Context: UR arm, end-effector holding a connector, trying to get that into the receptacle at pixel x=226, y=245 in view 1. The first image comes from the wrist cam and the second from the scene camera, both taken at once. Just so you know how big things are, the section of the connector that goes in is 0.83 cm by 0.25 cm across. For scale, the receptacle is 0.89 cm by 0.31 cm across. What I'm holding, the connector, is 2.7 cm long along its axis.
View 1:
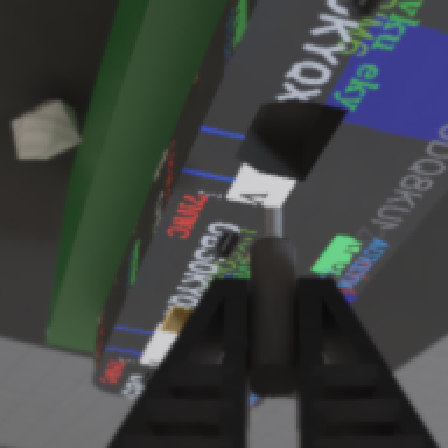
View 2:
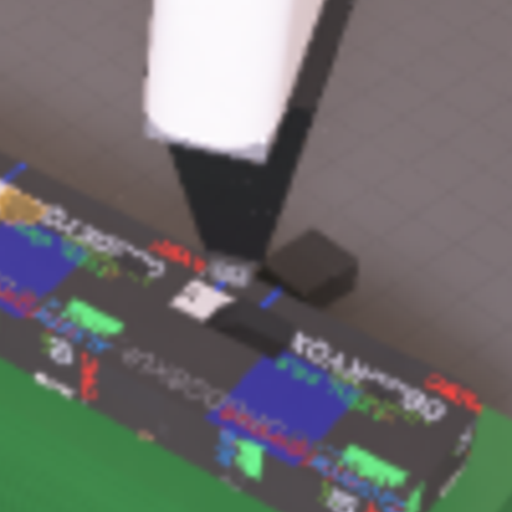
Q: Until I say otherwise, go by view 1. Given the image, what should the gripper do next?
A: Roll the connector 19° clockwise, as seen from its tail end. Move the connector 8 mm left and 24 mm away from the camera. Then slide it straight in.
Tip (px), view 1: (272, 220)
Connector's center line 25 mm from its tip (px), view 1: (272, 367)
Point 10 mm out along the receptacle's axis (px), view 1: (225, 292)
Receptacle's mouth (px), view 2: (132, 264)
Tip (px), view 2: (230, 279)
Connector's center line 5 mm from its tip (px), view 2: (232, 263)
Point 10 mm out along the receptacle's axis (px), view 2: (135, 232)
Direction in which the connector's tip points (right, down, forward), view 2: [0.02, 0.73, 0.68]
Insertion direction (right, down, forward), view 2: [0.02, 0.73, 0.68]
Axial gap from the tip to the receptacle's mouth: 10 mm
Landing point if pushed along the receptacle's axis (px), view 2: (225, 312)
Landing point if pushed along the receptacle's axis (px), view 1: (272, 166)
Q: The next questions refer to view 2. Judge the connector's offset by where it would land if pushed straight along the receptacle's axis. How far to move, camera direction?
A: 13 mm away from the camera.
